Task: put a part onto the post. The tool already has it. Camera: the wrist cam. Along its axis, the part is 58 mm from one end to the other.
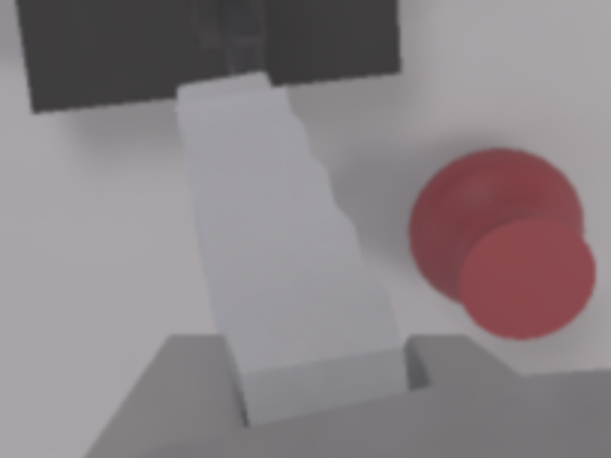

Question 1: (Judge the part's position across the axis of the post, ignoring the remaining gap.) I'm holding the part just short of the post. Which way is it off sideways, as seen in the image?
Left.

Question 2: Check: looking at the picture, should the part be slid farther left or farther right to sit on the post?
Farther right

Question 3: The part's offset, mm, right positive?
-4.1 mm

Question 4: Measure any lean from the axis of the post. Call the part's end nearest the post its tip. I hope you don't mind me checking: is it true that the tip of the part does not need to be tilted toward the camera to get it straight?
No

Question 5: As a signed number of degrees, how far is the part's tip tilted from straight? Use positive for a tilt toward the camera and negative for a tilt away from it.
-2°

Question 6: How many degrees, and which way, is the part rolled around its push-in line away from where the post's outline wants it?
3° counterclockwise.

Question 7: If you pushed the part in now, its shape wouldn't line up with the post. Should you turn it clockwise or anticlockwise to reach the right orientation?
Turn it clockwise.

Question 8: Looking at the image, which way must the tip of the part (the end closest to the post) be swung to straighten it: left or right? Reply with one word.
right

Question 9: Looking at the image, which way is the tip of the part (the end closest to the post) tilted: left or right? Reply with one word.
left

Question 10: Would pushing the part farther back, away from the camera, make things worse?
Yes

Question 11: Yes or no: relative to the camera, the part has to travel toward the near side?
Yes
